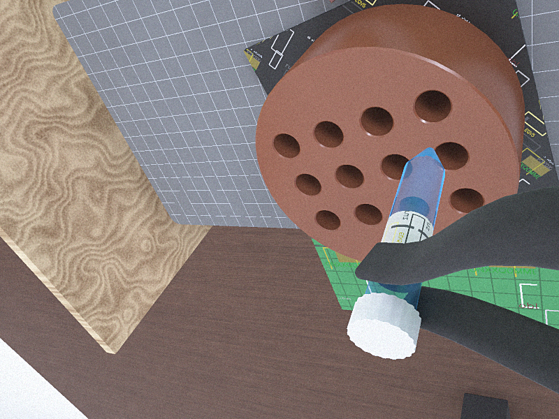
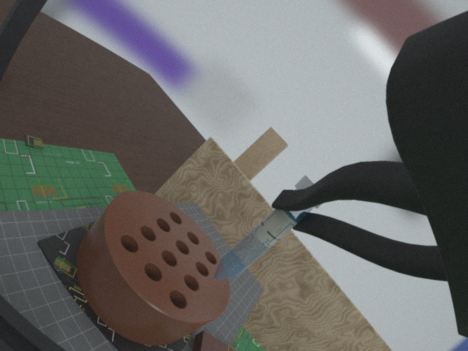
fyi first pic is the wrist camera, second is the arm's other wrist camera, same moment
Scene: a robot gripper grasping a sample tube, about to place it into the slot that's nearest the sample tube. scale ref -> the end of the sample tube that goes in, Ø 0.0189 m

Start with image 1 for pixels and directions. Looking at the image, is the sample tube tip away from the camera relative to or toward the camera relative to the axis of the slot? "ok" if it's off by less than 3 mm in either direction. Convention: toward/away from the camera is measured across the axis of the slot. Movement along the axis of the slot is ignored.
Toward
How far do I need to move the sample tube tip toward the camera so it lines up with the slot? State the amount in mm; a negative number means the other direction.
-6.9
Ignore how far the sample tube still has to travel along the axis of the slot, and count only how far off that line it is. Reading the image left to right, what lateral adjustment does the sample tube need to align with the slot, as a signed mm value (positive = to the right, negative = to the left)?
-6.3 mm
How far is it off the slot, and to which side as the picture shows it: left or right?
6.3 mm to the right
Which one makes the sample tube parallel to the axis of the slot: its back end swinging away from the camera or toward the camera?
Toward
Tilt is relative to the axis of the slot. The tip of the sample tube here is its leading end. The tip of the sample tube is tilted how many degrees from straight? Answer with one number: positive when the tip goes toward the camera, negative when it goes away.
+2°
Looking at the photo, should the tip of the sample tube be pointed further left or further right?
It should be pointed further right.
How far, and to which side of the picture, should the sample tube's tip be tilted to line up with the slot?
2° to the right
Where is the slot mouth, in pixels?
(432, 107)
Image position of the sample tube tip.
(429, 151)
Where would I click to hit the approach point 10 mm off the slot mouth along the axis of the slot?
(429, 116)
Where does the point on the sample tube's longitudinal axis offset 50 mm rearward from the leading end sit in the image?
(411, 220)
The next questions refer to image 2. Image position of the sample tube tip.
(215, 277)
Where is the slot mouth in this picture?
(178, 298)
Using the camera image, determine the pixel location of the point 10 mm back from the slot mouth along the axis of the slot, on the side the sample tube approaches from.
(185, 294)
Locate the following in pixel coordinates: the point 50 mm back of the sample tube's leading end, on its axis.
(258, 241)
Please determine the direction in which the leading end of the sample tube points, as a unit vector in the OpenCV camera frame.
[-0.68, 0.71, 0.21]
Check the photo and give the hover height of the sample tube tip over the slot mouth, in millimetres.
53.6 mm
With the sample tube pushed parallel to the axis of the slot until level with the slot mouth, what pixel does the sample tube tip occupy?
(176, 305)
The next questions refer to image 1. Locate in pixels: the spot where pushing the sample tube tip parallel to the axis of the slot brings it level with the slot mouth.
(446, 100)
